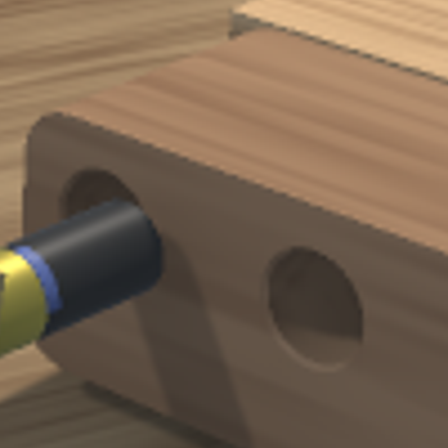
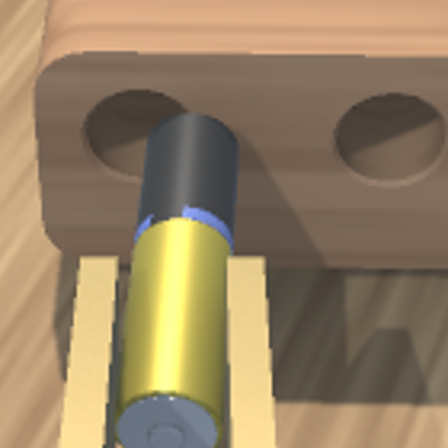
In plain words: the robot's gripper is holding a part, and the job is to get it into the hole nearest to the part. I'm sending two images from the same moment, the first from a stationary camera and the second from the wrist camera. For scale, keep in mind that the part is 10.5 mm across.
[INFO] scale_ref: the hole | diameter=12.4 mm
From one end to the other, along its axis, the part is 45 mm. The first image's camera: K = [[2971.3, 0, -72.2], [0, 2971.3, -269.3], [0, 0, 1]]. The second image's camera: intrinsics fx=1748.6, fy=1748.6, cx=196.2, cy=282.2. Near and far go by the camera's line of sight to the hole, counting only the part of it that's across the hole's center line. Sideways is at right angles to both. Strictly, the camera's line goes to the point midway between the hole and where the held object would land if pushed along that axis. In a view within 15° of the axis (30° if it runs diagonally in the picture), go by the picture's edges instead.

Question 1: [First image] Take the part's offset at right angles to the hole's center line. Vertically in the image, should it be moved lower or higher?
Higher
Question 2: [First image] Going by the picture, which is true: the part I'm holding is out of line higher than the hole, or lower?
lower
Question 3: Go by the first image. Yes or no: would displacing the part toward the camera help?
No
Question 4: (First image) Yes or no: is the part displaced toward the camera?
Yes
